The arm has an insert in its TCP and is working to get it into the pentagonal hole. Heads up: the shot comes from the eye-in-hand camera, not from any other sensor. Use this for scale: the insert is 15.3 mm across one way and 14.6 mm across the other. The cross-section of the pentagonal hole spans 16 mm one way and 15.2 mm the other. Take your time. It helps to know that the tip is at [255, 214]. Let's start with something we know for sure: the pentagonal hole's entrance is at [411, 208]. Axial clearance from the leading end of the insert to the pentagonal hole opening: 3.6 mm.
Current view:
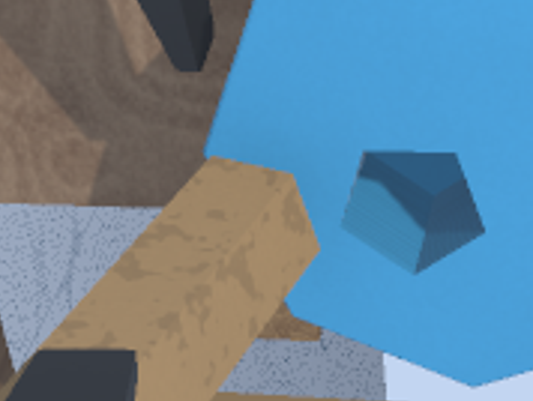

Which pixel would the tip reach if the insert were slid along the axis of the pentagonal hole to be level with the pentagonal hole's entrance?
[262, 199]
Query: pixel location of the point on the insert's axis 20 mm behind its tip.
[165, 325]
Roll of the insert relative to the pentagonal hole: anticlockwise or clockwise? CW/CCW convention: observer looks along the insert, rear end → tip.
clockwise
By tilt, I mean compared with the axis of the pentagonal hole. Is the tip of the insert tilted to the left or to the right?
The tip is tilted to the right.
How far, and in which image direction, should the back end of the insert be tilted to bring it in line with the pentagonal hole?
11° to the right
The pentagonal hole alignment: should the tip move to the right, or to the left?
right
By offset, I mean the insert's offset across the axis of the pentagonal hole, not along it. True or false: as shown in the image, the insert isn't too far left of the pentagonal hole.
False
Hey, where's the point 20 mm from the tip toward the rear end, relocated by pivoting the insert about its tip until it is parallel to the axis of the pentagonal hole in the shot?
[208, 312]
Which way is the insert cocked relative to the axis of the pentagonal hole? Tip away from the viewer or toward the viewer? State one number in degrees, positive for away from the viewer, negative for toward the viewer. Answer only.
-11
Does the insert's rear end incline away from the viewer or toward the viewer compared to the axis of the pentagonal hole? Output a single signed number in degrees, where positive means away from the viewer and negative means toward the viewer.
11
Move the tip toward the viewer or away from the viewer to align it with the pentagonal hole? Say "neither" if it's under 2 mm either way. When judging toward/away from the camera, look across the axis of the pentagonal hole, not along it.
toward
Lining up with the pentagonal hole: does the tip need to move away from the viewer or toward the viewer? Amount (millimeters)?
toward, 5 mm
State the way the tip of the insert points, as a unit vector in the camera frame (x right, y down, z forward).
[0.42, -0.54, 0.73]
